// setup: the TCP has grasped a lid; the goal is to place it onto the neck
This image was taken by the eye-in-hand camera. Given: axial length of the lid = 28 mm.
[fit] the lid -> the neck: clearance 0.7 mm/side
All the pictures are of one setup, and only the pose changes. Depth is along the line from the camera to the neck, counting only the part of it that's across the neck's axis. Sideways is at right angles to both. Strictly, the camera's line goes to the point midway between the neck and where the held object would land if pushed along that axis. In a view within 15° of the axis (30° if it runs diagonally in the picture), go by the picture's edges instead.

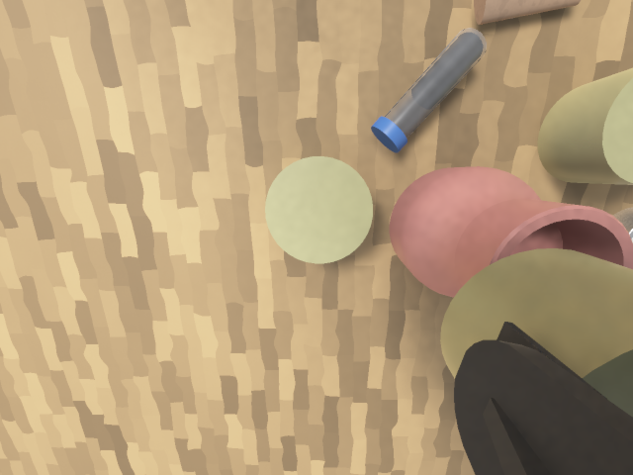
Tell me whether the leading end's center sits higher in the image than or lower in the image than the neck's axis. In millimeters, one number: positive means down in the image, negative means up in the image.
15.4
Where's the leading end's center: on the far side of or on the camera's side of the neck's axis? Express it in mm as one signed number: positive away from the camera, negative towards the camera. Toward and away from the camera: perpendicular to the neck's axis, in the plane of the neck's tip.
-3.7
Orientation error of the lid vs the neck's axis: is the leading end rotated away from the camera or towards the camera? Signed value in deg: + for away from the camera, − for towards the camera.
1.5
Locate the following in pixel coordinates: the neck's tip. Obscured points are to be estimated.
[560, 276]
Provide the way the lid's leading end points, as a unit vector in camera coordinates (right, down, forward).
[0.07, -0.25, 0.96]

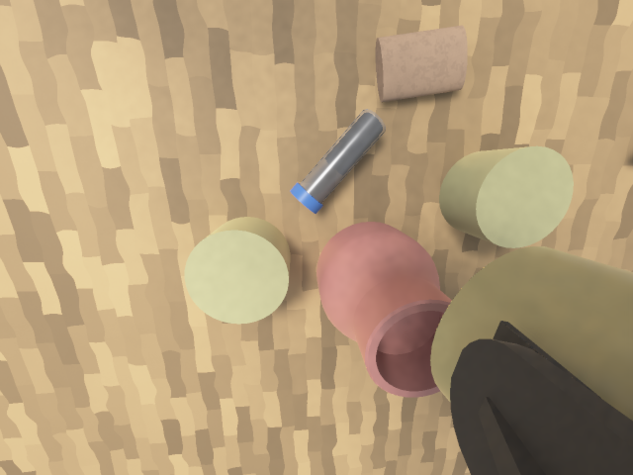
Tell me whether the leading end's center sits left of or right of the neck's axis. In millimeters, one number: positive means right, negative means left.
20.6
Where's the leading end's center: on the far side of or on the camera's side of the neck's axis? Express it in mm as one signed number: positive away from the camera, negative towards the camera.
-5.7
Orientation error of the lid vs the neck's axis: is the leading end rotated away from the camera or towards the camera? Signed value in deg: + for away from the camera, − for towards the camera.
-8.9
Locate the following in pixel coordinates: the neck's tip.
[422, 353]
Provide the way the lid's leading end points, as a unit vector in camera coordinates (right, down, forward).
[-0.27, -0.29, 0.92]

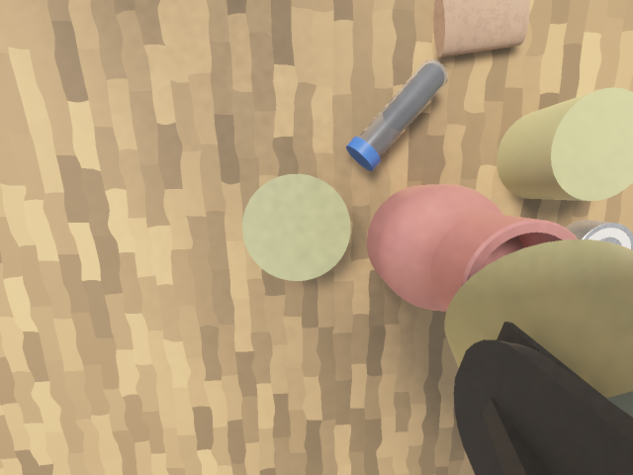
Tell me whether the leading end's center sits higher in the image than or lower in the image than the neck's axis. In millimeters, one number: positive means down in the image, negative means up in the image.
5.8
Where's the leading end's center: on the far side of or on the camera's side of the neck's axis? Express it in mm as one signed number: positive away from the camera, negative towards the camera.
-3.2
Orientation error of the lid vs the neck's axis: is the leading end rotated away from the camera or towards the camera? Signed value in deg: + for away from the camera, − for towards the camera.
1.9
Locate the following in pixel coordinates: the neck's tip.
[527, 285]
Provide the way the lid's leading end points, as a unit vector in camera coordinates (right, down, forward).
[0.12, -0.47, 0.87]

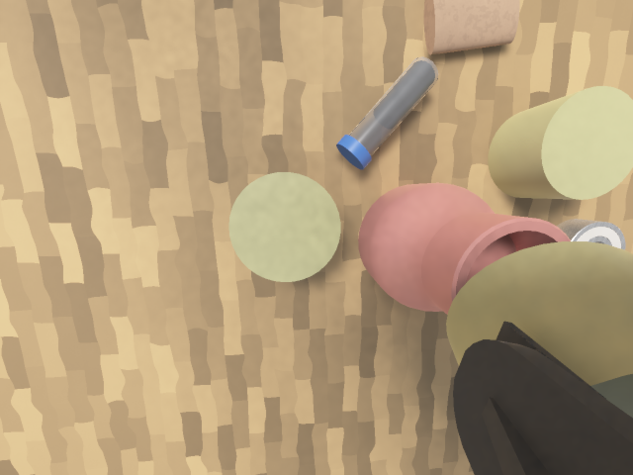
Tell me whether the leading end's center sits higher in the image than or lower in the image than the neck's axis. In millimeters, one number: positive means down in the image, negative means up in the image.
5.5
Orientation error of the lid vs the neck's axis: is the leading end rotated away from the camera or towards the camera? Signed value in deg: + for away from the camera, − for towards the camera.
6.2
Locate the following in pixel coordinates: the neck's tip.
[518, 285]
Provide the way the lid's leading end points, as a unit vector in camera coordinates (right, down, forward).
[0.16, -0.42, 0.89]

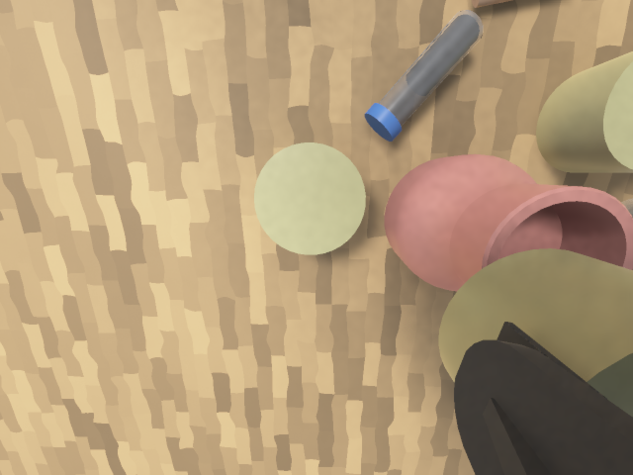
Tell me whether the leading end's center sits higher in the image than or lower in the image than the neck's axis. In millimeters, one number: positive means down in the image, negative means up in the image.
18.2
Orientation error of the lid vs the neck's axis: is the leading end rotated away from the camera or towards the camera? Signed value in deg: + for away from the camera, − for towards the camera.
0.0
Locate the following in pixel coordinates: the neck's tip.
[560, 262]
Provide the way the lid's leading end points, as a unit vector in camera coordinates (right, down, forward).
[0.04, -0.25, 0.97]

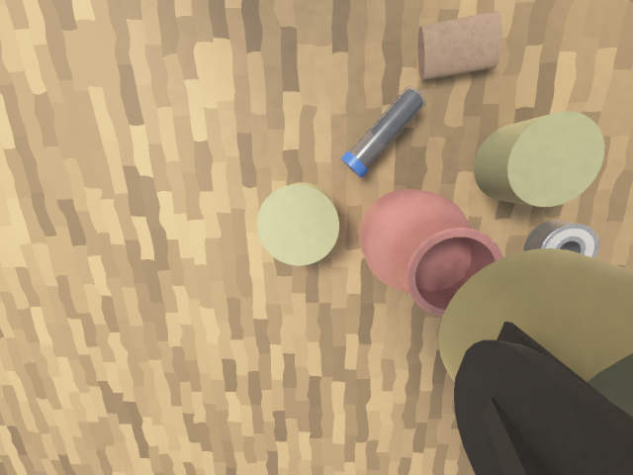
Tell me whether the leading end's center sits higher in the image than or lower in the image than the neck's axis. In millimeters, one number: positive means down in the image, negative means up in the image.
0.0
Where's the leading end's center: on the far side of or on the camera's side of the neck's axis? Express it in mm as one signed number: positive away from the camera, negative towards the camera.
0.0
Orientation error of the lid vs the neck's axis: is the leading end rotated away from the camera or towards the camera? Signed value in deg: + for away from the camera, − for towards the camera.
0.0
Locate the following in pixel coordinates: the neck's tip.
[455, 274]
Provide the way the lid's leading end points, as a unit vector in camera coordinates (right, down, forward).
[0.04, -0.25, 0.97]

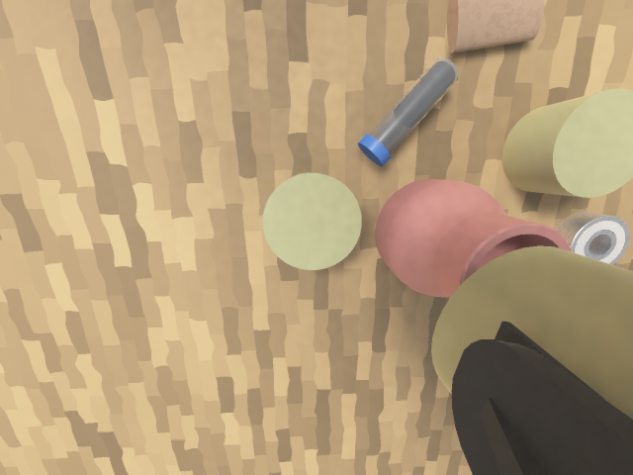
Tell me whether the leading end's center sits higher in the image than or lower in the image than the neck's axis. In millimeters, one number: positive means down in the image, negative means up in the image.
11.8
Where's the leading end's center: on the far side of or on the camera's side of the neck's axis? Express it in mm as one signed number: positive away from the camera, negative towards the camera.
-12.3
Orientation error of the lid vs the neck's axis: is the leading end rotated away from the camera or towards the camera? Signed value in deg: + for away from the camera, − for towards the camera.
-5.9
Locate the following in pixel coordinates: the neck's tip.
[518, 279]
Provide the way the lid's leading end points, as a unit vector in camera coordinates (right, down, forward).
[-0.14, -0.29, 0.95]

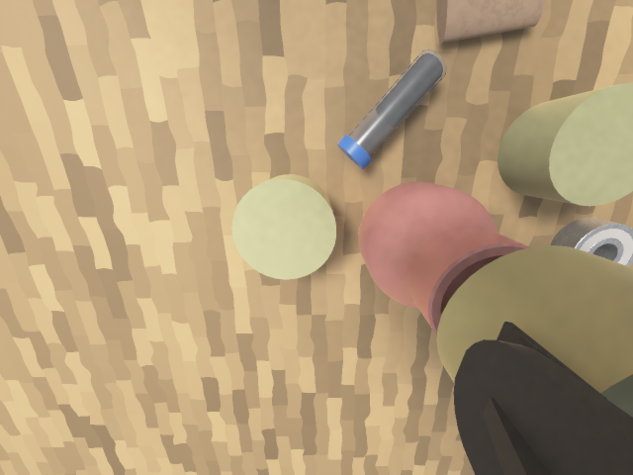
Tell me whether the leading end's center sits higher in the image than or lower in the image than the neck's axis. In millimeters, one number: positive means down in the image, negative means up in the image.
-0.4
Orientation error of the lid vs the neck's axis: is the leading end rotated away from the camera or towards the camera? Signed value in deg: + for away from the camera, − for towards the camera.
0.0
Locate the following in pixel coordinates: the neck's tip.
[493, 303]
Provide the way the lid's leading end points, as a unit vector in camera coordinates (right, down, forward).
[0.00, -0.31, 0.95]
